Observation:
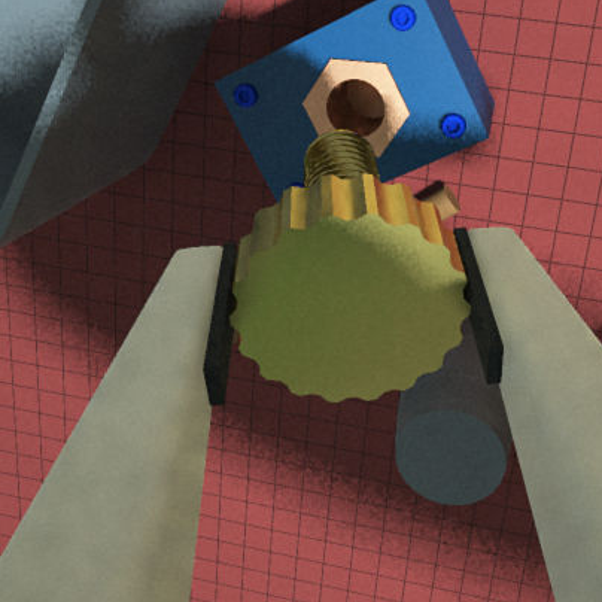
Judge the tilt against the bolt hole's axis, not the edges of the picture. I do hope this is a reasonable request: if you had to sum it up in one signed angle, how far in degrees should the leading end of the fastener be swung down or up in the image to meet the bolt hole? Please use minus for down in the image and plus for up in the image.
-13°

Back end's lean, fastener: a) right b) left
a

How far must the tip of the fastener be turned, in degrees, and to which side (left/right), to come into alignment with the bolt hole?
14 degrees, right

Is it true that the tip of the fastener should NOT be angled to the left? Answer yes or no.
yes

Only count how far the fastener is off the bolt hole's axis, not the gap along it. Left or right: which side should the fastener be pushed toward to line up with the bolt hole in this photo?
left
